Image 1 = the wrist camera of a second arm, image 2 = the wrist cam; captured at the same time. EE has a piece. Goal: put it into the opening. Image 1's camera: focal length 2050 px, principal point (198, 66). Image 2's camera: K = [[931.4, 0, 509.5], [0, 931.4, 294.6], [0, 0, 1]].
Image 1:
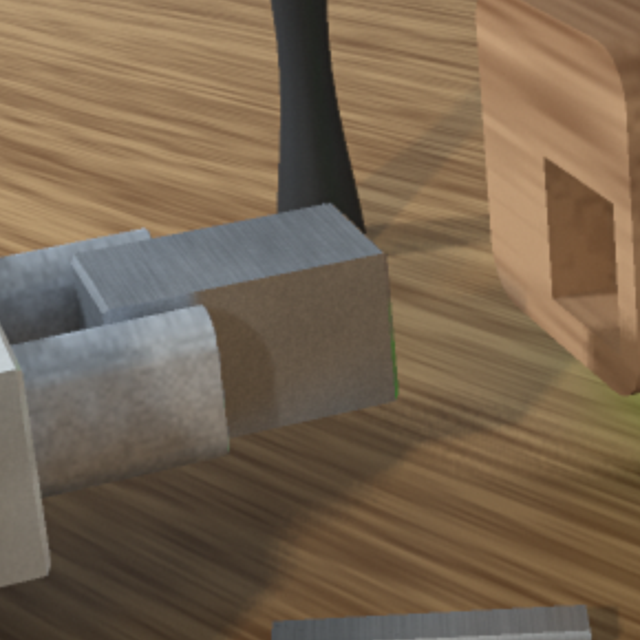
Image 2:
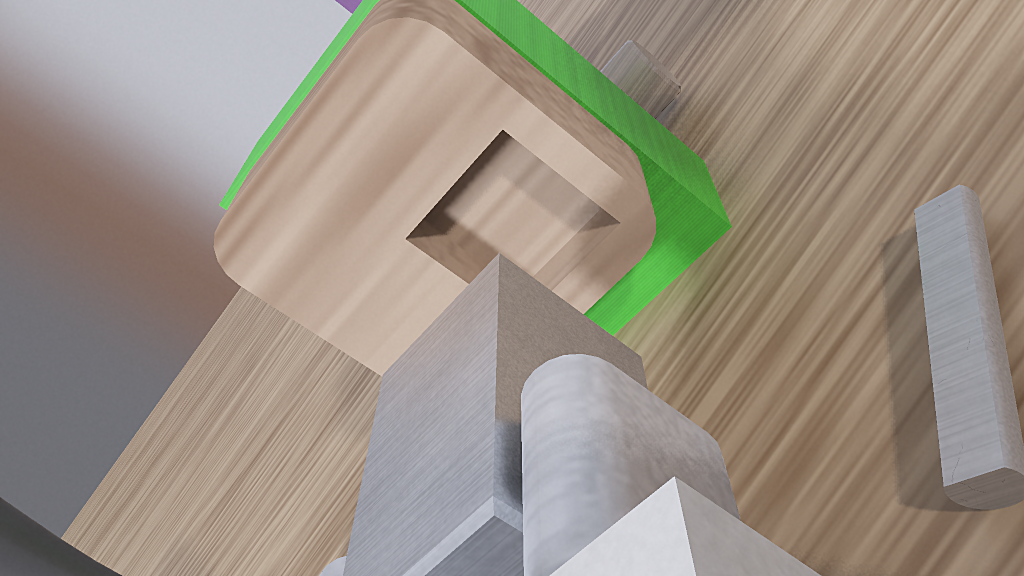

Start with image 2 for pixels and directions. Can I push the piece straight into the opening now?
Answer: Yes. It's lined up and straight, so slide it straight in.

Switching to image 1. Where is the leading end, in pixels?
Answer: (367, 298)

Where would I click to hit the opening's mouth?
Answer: (581, 253)

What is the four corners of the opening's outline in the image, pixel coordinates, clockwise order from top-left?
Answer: (543, 155), (613, 203), (621, 356), (552, 298)

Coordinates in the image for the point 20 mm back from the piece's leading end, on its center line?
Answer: (248, 323)

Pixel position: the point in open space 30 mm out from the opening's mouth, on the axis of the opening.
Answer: (409, 289)

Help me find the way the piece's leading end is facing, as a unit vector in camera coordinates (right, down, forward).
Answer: [0.96, -0.17, 0.23]

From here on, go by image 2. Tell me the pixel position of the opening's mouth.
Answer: (512, 231)

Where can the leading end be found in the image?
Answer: (511, 361)

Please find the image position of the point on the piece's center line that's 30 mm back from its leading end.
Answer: (510, 523)

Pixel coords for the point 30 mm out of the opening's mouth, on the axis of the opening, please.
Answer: (511, 330)

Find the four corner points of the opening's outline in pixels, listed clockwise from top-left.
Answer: (502, 129), (620, 223), (521, 321), (405, 238)

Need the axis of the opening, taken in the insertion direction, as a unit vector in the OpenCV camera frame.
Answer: [0.01, -0.53, 0.85]

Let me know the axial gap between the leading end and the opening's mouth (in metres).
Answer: 0.037 m

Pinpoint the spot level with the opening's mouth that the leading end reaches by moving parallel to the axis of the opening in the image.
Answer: (512, 233)

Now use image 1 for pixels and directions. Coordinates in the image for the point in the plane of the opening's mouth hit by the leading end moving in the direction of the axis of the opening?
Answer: (580, 254)

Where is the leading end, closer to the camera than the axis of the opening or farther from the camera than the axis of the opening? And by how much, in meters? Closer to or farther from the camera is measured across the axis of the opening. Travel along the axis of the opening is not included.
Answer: 0.000 m

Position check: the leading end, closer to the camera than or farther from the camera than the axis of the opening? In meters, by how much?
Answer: 0.000 m
